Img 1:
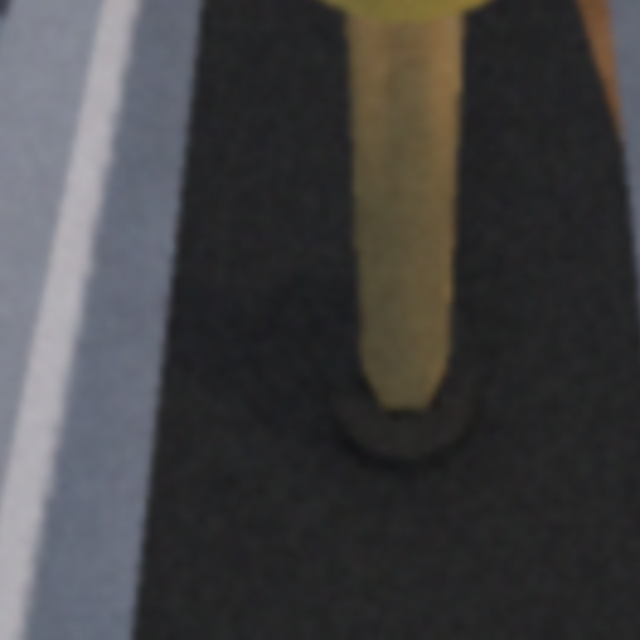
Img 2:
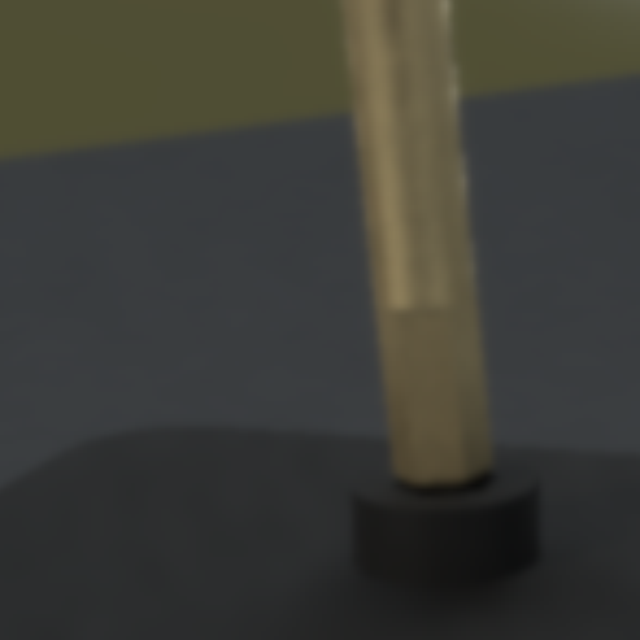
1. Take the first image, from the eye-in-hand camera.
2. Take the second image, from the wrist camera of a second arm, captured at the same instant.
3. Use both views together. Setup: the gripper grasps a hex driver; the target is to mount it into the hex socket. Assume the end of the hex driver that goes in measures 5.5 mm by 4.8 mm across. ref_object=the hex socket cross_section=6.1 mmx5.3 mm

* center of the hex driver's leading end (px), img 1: [404, 369]
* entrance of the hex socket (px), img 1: [404, 370]
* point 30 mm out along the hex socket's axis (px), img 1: [396, 203]
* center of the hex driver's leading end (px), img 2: [444, 475]
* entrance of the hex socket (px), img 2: [445, 480]
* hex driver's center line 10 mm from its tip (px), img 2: [425, 298]
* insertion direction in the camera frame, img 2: [0.00, 0.97, 0.25]
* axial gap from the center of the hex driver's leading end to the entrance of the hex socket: 0.3 mm
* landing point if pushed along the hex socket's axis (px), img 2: [444, 480]
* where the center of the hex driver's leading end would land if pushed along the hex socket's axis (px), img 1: [404, 370]
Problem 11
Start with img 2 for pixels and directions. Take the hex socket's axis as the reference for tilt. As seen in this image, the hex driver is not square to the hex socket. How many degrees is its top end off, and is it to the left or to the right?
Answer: 4 degrees, to the left
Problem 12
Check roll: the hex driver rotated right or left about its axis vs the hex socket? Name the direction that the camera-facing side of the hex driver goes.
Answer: left
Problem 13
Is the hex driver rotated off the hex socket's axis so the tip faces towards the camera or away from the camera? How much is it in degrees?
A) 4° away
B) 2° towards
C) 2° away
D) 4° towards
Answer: B
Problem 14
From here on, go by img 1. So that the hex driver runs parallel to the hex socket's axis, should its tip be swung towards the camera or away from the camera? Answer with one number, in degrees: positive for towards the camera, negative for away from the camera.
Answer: 4
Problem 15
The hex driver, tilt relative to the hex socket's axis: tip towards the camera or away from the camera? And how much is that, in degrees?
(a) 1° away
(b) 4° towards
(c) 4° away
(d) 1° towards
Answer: c
